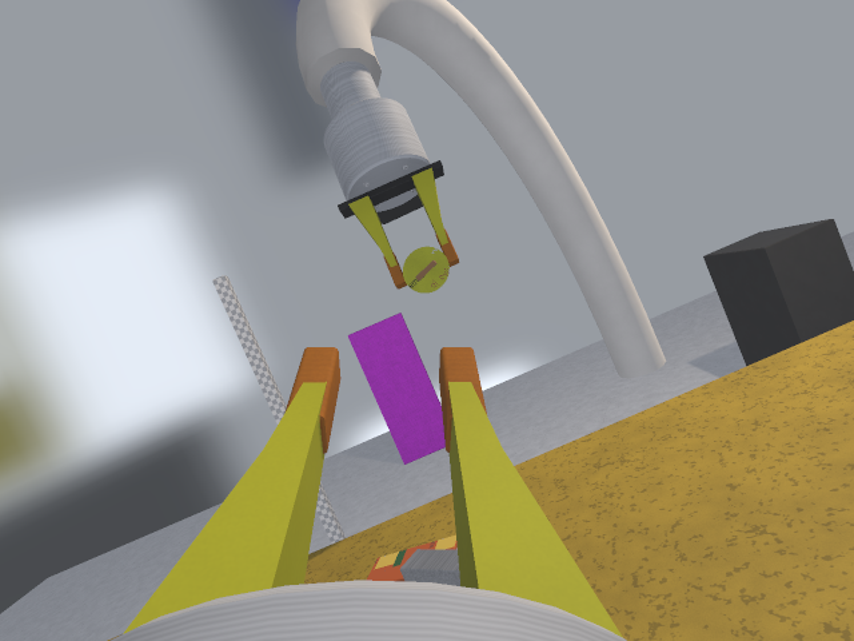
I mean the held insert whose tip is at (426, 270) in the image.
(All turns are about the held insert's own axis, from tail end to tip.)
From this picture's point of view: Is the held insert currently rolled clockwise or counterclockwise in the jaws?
counterclockwise
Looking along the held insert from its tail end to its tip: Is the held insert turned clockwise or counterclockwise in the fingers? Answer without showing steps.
clockwise
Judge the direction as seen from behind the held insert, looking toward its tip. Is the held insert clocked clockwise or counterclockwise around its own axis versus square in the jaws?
clockwise
